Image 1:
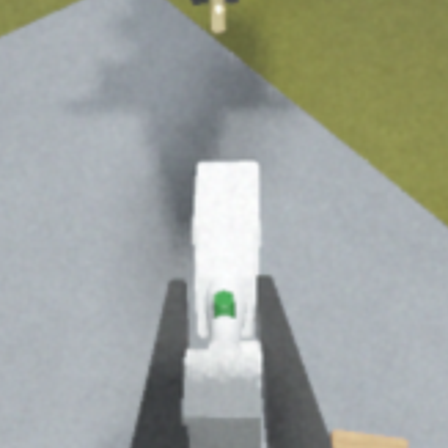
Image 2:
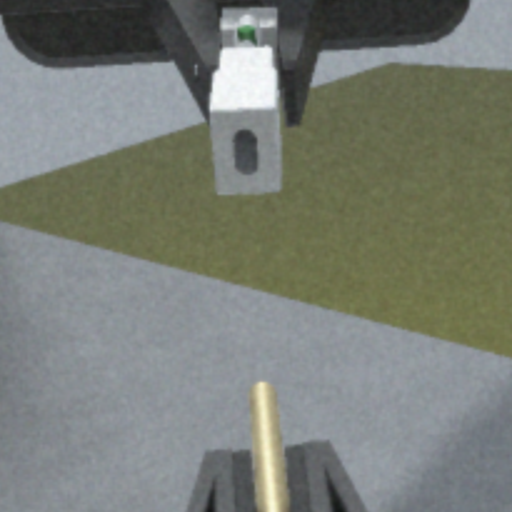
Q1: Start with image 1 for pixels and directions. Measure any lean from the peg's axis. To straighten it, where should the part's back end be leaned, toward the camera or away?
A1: It should be leaned away from the camera.
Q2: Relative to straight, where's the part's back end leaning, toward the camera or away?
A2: It's leaning toward the camera.
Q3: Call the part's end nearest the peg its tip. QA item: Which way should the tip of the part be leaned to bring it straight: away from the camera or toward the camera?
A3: The tip should be leaned 2° toward the camera.
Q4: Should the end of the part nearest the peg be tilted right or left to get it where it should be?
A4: left
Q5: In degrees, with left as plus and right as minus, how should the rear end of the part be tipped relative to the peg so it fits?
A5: -4°
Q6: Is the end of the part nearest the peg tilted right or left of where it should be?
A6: right
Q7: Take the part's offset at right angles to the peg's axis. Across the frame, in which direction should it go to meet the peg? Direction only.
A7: right
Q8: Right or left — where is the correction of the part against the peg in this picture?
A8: Right
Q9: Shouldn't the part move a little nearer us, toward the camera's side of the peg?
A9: No
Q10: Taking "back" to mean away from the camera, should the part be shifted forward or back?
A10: back
